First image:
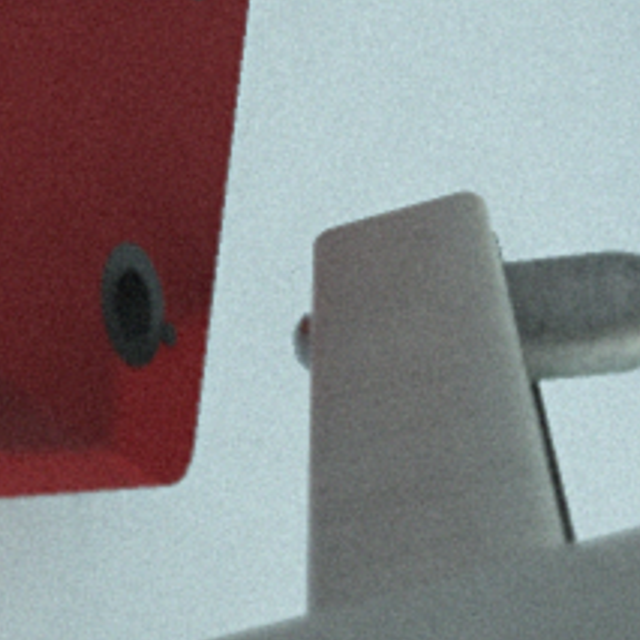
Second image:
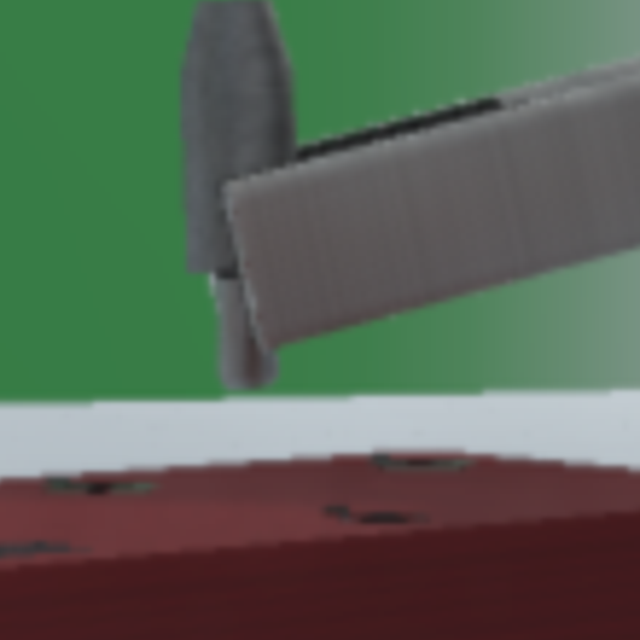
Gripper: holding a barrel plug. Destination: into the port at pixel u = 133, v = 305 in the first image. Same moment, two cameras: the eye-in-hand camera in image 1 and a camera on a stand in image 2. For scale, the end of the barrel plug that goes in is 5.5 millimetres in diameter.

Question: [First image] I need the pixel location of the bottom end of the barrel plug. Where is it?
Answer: [300, 343]
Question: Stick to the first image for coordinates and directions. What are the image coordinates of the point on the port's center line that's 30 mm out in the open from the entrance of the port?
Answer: [500, 263]
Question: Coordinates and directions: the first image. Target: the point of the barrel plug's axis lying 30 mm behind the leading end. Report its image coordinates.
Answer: [628, 310]
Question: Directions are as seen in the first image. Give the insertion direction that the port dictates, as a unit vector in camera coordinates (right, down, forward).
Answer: [-0.96, 0.11, 0.26]
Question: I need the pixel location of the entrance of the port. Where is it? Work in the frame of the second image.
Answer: [421, 464]
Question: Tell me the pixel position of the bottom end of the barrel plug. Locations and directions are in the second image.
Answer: [249, 388]
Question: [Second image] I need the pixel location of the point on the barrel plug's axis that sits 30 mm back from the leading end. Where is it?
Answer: [236, 67]
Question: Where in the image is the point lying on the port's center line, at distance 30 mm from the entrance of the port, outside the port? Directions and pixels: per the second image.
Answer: [428, 132]
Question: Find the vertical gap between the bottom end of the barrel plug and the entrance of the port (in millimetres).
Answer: 6 mm
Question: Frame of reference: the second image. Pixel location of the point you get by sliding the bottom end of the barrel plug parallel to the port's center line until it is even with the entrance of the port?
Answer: [248, 454]
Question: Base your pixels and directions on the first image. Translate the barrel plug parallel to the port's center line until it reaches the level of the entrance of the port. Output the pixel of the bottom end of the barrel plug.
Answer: [239, 349]
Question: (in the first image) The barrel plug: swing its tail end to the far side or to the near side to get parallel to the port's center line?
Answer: near side
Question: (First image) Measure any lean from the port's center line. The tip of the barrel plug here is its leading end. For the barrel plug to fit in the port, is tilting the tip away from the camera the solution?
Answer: Yes
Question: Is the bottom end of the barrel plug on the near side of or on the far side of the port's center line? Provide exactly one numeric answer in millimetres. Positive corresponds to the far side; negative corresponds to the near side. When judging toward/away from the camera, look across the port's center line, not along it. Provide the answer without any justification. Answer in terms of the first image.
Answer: 19
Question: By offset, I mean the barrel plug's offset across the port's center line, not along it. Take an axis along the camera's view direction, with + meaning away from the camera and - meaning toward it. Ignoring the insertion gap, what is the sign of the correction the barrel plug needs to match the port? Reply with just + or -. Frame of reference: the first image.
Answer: -
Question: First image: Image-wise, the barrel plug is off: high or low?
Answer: Low
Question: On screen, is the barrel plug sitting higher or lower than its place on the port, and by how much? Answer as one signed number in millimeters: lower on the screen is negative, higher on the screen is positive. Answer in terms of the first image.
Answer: -5 mm
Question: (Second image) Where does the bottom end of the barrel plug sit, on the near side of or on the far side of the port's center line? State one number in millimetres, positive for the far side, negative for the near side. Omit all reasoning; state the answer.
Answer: 11
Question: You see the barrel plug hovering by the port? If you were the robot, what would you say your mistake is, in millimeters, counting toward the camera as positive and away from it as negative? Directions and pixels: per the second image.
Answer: -11 mm
